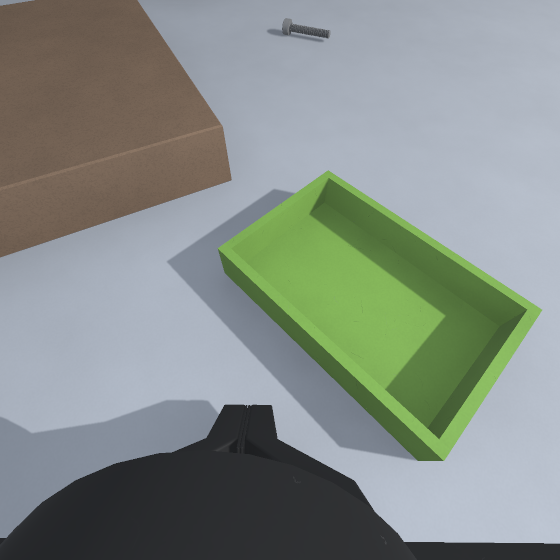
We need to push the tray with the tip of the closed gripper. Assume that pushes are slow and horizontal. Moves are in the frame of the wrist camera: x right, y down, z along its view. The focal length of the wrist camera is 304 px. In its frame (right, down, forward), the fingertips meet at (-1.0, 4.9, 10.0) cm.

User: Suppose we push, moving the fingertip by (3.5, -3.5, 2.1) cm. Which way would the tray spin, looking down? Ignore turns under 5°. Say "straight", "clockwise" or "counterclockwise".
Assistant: straight
